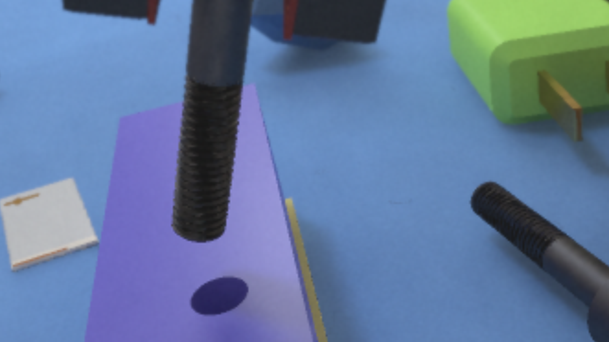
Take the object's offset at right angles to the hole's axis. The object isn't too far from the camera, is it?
Yes, it is.

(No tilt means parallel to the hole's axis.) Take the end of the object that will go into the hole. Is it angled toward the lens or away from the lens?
Away from the lens

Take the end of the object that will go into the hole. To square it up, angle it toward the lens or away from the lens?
Toward the lens

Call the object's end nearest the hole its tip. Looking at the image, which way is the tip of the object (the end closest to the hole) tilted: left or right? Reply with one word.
left
